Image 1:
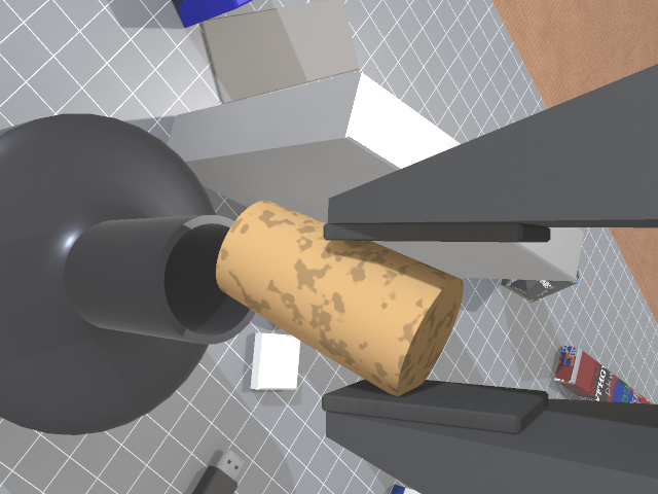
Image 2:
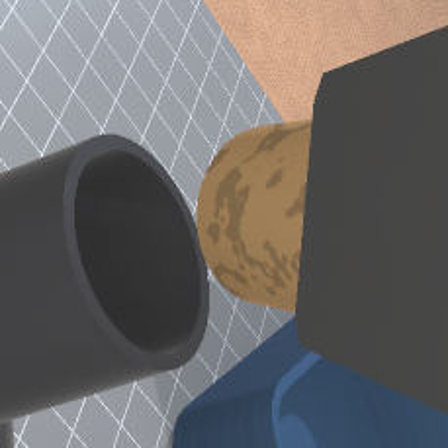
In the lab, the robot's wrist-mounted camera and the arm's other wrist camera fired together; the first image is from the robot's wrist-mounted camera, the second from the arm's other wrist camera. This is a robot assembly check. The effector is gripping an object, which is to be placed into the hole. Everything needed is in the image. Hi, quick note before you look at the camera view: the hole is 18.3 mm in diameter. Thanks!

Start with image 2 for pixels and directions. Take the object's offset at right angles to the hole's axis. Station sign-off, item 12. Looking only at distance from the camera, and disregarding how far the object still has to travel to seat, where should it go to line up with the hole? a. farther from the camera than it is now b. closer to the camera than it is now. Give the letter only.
b

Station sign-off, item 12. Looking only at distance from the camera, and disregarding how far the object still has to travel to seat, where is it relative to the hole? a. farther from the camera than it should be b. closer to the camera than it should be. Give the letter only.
a

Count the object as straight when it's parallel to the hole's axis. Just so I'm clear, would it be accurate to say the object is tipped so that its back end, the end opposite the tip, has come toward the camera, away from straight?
Yes

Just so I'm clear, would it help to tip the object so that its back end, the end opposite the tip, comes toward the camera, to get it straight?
No

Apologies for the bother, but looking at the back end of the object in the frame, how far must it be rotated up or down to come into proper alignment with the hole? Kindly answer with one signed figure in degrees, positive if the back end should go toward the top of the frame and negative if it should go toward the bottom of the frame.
+13°
